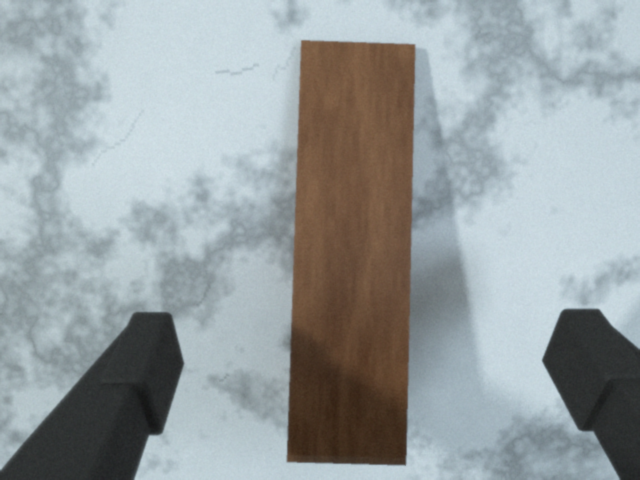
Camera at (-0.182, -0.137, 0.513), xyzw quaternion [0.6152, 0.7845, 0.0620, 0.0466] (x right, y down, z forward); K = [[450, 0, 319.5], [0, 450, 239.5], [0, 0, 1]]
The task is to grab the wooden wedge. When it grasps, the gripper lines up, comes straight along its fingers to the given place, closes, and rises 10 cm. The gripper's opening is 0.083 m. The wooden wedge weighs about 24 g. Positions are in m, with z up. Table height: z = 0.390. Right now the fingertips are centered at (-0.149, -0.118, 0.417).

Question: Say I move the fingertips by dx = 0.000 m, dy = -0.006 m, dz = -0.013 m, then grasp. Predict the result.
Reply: It's held firmly, and lifts cleanly.
